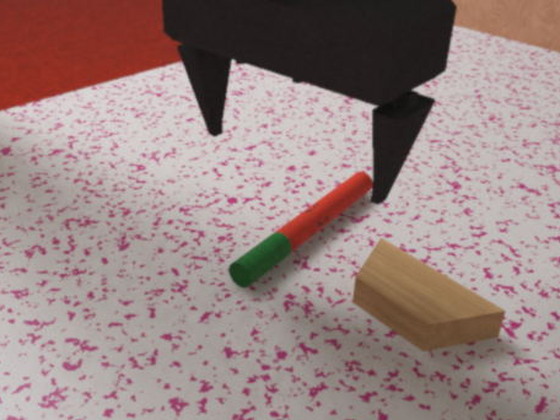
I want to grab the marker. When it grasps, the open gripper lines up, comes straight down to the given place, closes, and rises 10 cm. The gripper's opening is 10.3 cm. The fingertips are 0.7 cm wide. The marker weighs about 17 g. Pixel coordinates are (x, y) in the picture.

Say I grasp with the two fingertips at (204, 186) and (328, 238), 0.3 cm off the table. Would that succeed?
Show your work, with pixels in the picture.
Way in: clear.
The fingers overlap it by 1.3 cm from their tips.
Width at the pads: 1.5 cm
Once gripped, the pads press on it head-on.
Weight: about 17 g
Center of mass: (307, 223), 0.0 cm horizontally from the middle of where it's gripped
The pads can hold that.
Answer: Yes
